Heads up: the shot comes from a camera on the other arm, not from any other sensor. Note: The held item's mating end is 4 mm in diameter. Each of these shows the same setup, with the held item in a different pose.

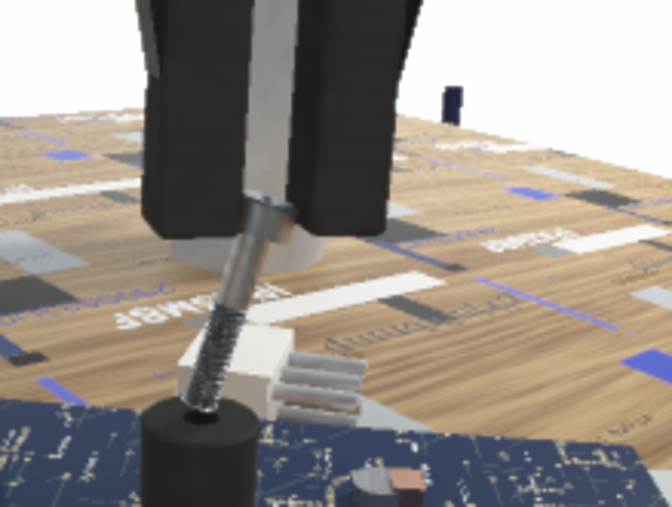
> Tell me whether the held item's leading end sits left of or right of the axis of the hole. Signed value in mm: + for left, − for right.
0.3
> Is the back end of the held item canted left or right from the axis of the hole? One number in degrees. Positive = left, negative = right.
-15
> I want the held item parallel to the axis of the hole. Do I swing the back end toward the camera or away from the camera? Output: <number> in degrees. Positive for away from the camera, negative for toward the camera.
-4

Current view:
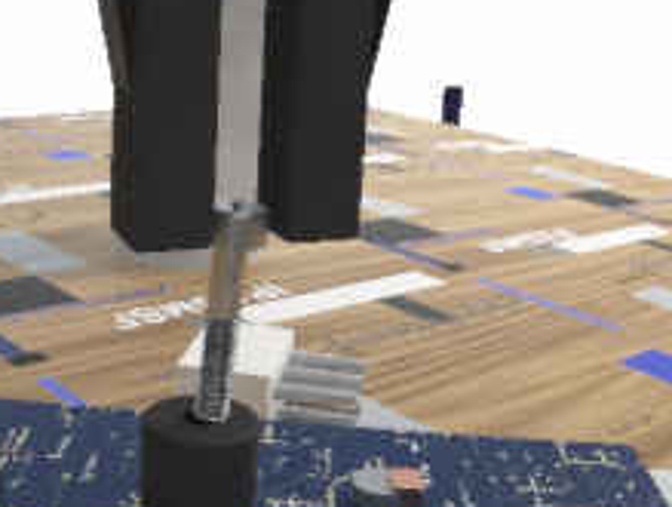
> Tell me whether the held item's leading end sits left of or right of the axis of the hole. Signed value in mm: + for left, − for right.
-1.2
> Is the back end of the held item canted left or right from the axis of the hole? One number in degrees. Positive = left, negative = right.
-3
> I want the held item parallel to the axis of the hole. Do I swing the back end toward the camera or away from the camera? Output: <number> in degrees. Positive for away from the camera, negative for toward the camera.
0

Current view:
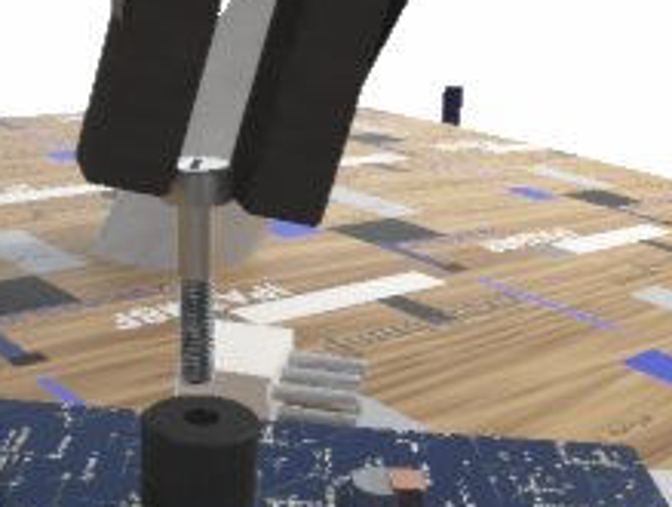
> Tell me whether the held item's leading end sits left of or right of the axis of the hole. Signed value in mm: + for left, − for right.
0.7
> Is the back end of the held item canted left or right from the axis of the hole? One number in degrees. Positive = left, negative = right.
3
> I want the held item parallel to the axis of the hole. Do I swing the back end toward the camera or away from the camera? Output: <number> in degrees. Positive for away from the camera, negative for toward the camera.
1

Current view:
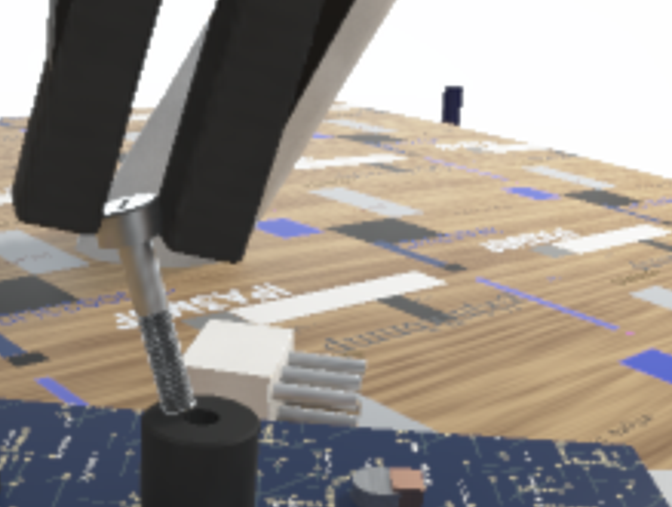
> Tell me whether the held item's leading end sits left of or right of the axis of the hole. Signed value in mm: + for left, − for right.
2.5
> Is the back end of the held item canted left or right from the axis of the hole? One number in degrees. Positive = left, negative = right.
16
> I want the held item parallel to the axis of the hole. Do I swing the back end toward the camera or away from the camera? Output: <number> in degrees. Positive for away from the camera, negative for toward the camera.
-1

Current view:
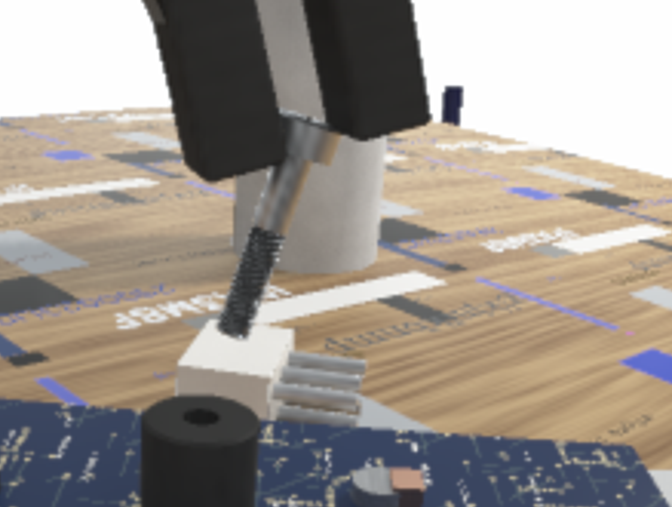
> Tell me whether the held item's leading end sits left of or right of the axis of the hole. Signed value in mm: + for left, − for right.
-2.9
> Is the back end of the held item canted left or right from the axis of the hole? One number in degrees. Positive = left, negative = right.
-16
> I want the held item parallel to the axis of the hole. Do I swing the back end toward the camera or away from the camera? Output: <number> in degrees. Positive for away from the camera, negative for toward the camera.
-4

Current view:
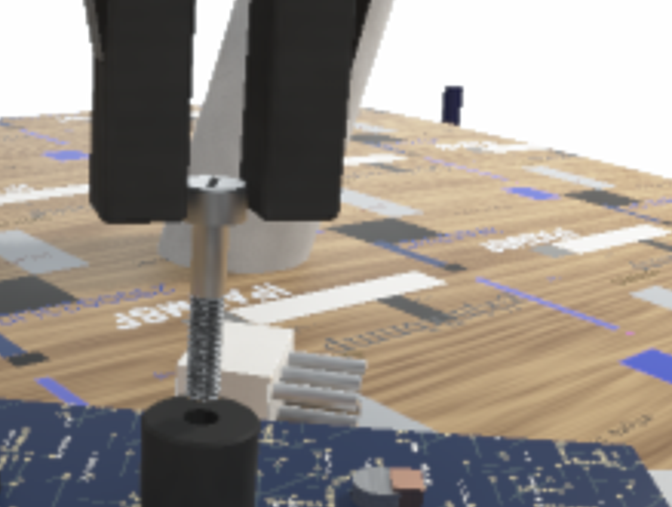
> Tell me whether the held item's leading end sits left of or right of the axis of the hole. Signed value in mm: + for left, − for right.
-0.1
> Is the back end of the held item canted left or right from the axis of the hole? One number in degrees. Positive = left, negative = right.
0
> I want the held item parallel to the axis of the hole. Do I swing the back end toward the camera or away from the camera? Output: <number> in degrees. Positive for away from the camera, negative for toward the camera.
0

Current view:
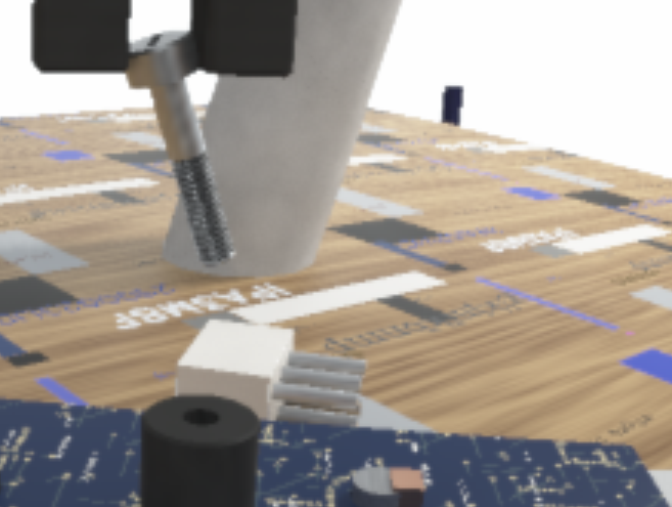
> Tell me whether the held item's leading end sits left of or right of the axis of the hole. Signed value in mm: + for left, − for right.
-0.9
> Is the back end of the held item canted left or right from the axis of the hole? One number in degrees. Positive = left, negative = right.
17
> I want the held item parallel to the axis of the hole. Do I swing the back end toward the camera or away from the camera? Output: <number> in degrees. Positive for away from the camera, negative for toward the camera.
9

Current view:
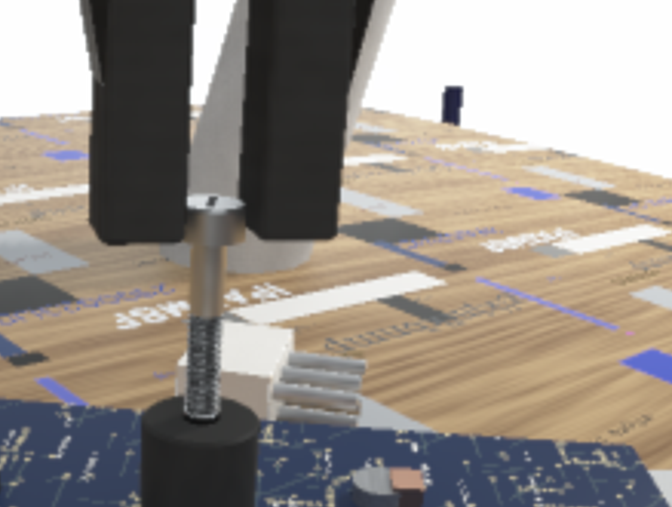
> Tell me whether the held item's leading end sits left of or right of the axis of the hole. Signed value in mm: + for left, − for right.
0.0
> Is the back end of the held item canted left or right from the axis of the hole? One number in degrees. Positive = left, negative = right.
0
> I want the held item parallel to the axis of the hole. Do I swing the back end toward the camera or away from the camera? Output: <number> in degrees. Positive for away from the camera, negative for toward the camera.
0
